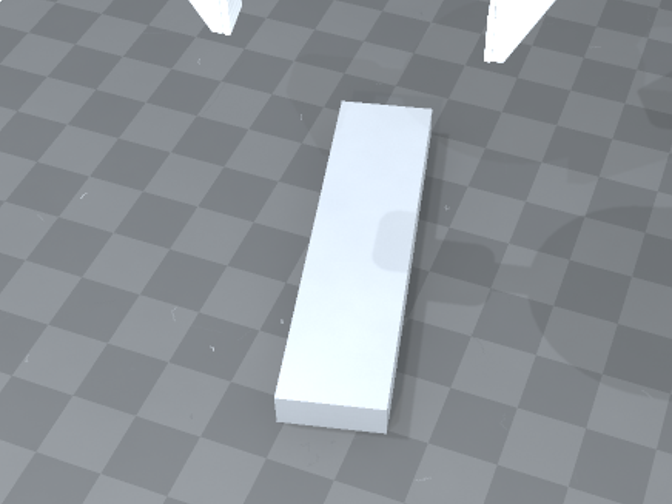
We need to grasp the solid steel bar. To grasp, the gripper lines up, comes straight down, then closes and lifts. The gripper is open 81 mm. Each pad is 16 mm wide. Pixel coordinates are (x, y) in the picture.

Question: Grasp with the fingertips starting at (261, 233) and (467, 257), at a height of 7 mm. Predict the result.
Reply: It's held firmly, and lifts cleanly.
